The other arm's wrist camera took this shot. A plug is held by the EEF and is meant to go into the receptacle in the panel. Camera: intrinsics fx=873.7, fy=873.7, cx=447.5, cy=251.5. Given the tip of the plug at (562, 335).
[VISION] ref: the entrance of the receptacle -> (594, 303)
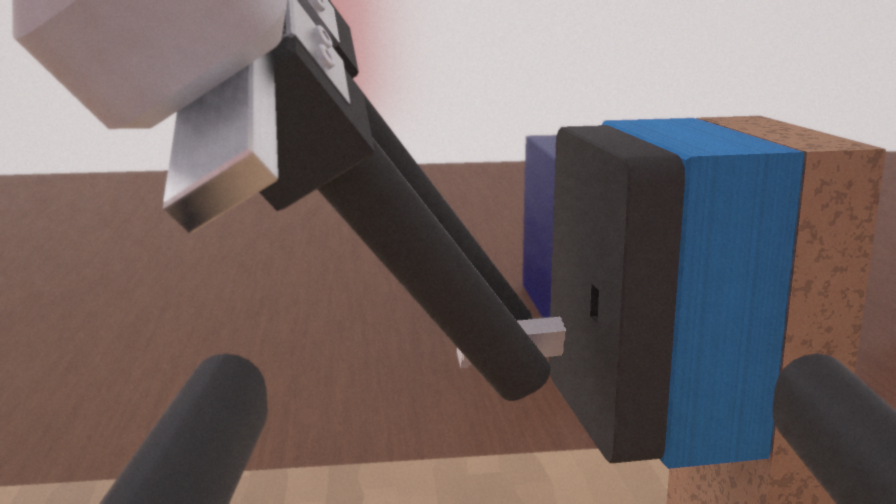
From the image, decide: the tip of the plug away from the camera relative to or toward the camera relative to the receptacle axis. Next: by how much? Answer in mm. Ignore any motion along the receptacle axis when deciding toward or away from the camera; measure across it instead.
Away, 3.0 mm
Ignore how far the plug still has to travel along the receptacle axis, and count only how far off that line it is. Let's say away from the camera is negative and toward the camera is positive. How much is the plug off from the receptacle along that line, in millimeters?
-3.0 mm
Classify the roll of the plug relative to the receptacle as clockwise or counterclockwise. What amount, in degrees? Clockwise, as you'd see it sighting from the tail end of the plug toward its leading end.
Clockwise, 22°
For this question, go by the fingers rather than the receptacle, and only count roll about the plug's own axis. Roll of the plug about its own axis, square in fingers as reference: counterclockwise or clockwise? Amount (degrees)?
0°
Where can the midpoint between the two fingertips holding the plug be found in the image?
(516, 353)
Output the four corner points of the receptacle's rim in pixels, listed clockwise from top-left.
(591, 283), (599, 290), (597, 324), (589, 316)
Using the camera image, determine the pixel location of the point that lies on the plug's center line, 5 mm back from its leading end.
(543, 337)
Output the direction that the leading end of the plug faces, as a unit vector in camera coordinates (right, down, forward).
[0.99, -0.08, 0.14]
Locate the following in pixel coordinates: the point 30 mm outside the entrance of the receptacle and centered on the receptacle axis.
(483, 311)
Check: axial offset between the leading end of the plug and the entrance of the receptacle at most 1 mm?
No
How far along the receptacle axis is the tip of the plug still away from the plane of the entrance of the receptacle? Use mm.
8.7 mm
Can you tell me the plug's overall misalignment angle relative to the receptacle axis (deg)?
2°
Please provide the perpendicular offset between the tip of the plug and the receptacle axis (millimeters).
8.5 mm
